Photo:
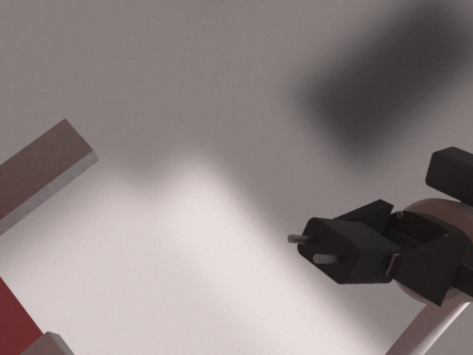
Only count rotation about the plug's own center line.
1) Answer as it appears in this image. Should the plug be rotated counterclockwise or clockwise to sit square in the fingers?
Counterclockwise
